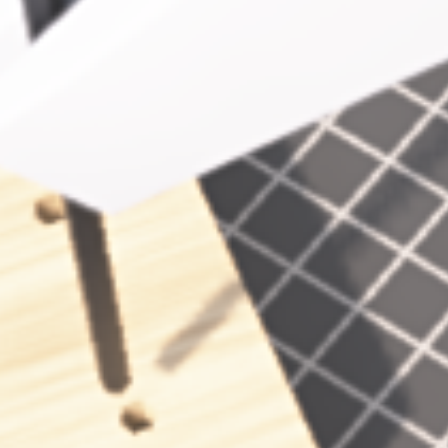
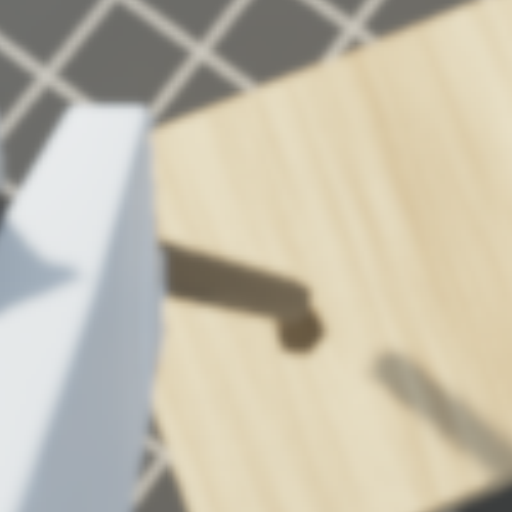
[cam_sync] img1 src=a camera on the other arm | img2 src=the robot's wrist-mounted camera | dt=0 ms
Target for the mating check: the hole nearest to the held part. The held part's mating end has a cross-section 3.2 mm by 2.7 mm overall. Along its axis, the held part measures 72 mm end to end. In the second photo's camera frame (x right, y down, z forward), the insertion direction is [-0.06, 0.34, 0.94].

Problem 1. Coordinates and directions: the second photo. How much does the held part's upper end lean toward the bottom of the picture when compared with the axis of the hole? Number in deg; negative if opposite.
4.4

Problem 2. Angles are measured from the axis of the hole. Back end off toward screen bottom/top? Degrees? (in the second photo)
Toward screen bottom, 4.4°

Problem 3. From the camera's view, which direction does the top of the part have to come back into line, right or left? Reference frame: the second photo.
Right

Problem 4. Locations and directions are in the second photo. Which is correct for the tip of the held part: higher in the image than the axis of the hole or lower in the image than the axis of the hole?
higher

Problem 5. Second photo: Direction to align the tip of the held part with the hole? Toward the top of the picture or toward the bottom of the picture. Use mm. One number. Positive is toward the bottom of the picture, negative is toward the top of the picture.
1
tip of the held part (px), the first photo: (115, 381)
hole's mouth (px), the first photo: (137, 417)
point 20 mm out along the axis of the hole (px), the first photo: (106, 297)
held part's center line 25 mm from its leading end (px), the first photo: (92, 260)
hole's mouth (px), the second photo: (299, 330)
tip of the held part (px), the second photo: (293, 300)
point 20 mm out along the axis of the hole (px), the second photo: (276, 290)
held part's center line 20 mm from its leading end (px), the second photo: (215, 281)
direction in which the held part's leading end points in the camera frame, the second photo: [0.09, 0.27, 0.96]
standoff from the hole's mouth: 6 mm
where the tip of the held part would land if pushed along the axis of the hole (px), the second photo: (300, 312)
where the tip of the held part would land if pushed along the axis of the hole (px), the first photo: (125, 417)
